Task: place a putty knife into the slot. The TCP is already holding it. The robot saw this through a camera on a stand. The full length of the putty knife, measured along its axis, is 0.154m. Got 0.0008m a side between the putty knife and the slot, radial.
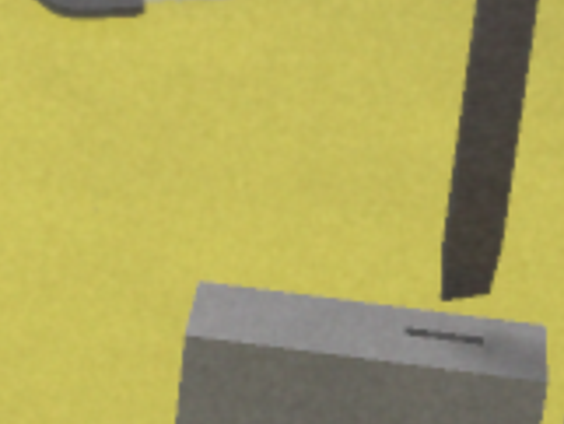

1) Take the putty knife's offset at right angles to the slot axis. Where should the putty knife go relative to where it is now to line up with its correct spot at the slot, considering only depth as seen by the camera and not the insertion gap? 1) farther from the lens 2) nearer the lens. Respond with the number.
2
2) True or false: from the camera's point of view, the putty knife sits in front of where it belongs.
False
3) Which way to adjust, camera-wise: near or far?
Near.
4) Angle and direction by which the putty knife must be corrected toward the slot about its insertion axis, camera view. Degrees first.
38° clockwise
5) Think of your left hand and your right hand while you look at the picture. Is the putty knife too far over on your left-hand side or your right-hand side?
It's too far over on the right-hand side.
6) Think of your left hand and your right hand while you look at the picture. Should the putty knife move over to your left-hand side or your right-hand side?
It should move over to the left-hand side.
